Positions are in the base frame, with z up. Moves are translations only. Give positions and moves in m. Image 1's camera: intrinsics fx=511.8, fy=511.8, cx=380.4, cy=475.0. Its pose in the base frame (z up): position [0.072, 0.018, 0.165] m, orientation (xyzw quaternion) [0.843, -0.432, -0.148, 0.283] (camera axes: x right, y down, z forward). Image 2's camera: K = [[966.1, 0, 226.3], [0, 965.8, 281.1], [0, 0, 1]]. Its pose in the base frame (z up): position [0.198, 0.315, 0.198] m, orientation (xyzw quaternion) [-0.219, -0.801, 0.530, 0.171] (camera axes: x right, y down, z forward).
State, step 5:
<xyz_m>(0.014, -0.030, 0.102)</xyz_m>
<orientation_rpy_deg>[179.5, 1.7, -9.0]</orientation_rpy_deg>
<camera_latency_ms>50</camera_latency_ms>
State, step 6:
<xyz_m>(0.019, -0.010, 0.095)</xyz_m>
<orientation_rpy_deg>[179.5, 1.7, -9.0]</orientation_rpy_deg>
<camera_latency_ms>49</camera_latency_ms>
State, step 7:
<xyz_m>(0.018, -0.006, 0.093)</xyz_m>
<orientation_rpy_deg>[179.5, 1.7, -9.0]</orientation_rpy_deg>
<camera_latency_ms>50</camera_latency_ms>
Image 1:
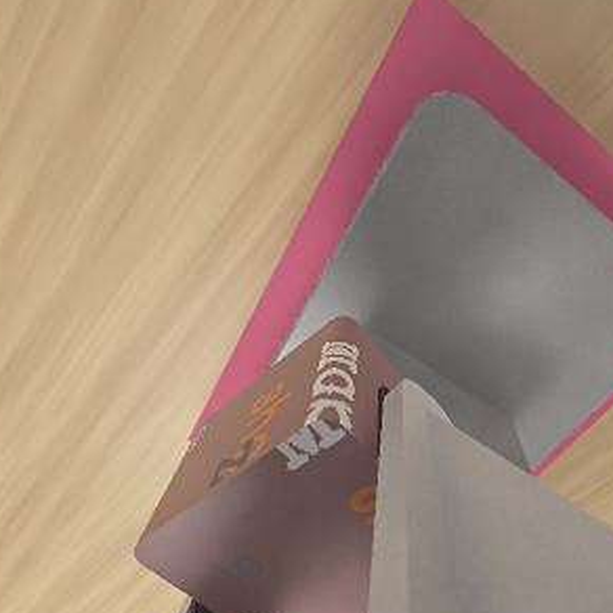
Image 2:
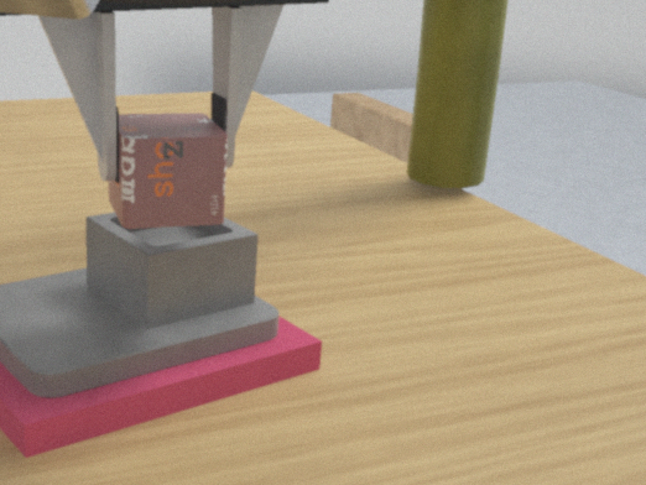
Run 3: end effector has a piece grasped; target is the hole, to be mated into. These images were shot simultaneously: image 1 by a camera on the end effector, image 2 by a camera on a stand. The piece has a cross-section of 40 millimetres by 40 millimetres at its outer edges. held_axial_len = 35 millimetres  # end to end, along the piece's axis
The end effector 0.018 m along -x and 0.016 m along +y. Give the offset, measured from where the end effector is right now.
(-0.018, 0.016, 0.000)
